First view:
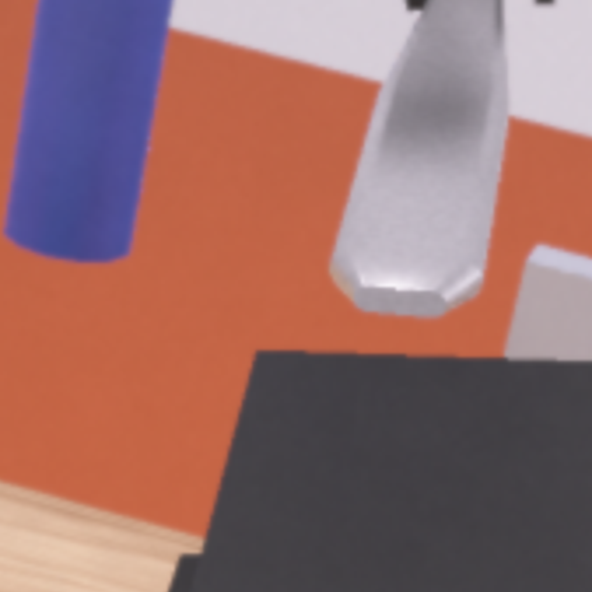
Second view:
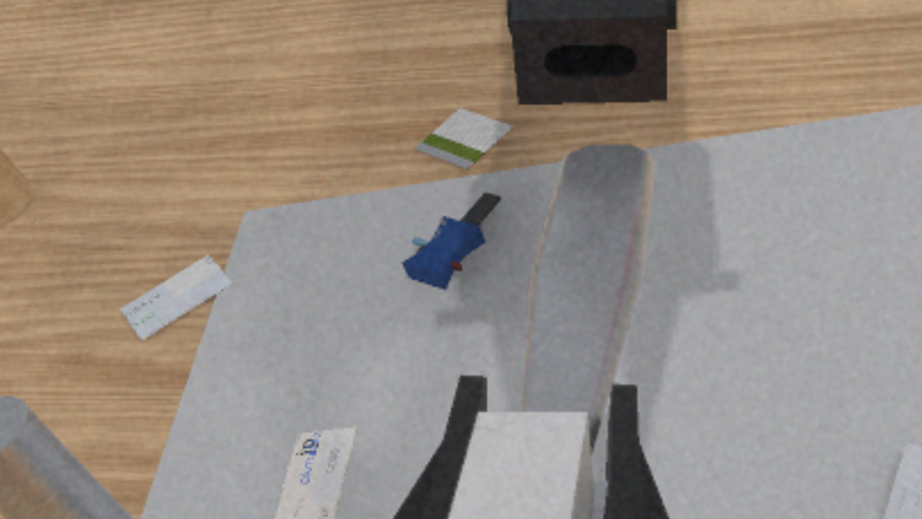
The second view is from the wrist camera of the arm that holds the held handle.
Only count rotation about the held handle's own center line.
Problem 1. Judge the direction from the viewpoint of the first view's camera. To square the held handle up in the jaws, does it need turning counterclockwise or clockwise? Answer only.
counterclockwise
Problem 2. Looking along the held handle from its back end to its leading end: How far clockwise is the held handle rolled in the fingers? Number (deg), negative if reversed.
-7
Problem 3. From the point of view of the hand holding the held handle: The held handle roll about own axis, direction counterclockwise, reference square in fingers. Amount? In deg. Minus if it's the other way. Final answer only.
7
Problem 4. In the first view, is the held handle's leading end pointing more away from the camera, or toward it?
toward
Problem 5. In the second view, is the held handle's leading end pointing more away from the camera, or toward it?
away
